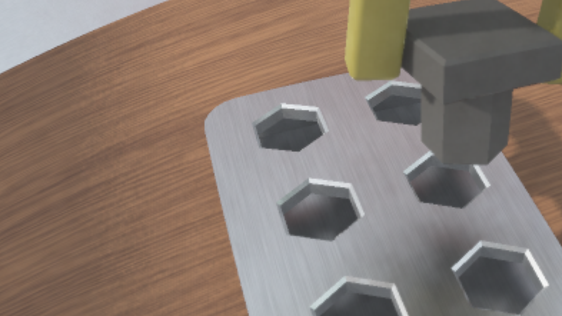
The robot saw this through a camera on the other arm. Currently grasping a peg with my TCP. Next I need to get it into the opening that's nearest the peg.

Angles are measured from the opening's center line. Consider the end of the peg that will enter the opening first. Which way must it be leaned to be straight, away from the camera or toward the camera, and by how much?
Away from the camera, 8°
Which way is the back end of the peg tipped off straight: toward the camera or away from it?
The back end is tipped away from the camera.
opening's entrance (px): (446, 178)
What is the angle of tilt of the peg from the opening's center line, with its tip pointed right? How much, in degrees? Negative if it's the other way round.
3
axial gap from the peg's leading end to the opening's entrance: 20.6 mm
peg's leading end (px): (464, 144)
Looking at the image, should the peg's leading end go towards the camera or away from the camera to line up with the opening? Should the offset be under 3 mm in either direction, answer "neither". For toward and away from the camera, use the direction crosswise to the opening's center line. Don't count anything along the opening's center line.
away
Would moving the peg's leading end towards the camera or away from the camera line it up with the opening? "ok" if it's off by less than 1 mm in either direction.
away
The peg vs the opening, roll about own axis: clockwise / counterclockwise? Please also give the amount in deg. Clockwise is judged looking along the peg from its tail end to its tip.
7° counterclockwise
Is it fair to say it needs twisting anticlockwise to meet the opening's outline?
No
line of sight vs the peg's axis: 57°
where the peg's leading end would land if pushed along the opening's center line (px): (457, 198)
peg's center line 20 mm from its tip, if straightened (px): (471, 85)
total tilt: 9°
